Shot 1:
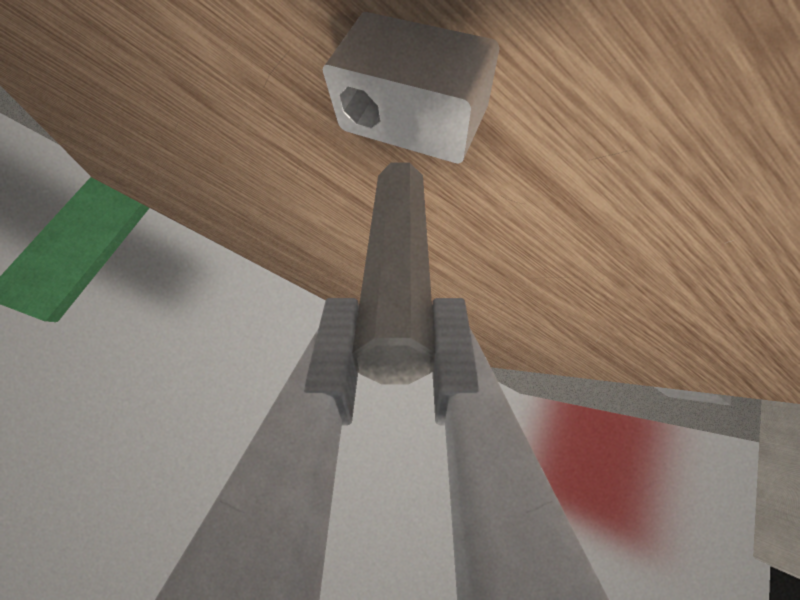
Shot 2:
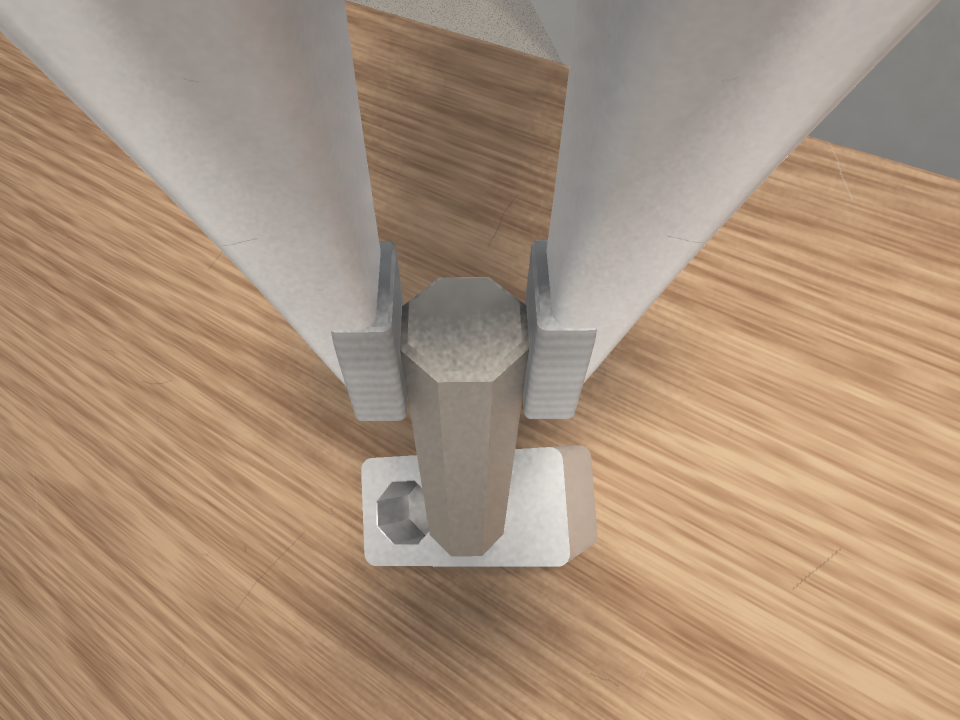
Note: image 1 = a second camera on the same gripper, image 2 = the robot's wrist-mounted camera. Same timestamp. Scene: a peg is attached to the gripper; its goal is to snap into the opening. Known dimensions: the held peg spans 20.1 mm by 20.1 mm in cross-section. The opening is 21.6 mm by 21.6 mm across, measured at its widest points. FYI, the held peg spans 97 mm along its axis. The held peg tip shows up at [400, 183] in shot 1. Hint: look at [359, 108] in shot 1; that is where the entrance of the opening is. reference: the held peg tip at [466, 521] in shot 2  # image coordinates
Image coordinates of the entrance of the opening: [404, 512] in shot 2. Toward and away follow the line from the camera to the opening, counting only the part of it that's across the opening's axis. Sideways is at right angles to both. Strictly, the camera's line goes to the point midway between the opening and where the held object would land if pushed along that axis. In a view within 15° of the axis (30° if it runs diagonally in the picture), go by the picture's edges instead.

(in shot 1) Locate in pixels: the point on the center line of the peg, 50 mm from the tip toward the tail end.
[398, 250]

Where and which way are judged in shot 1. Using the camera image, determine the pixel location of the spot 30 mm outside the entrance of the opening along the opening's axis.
[333, 151]

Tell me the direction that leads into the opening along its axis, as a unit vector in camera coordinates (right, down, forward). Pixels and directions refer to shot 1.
[0.39, -0.87, 0.31]

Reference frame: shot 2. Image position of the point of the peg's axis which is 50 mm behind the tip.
[465, 446]

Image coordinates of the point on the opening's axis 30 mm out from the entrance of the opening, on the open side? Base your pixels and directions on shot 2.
[358, 523]

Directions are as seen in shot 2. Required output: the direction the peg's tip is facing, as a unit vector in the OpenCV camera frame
[-0.01, 0.52, 0.85]

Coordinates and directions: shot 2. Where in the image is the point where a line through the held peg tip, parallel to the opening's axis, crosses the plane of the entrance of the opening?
[509, 508]

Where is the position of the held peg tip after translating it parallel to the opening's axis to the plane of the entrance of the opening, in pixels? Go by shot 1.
[429, 127]

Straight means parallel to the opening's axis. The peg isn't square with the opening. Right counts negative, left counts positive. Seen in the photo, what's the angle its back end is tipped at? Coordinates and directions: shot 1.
-7.5°

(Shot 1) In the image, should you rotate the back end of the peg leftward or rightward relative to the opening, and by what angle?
Leftward, 7.5°

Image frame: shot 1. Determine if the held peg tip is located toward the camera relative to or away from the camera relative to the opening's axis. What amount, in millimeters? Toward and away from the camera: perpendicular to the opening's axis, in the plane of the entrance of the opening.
Toward, 19.3 mm

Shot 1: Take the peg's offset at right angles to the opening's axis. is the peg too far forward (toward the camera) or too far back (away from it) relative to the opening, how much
too far forward, 19.3 mm

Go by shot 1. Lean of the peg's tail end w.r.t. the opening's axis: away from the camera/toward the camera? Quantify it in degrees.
Toward, 32.6°

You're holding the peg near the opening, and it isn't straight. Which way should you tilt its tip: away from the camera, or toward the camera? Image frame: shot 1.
toward

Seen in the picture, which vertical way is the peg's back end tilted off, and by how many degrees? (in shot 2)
Up, 18.8°

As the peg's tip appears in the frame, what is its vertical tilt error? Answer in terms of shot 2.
Tip tilted down

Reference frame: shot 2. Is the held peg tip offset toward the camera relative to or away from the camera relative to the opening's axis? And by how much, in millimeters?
Toward, 38.1 mm

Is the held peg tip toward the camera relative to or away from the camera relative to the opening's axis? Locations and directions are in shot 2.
Toward

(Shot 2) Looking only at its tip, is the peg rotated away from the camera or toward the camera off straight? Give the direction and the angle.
Away from the camera, 28.1°

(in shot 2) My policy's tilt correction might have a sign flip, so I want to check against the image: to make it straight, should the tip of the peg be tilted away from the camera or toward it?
The tip should be tilted toward the camera.
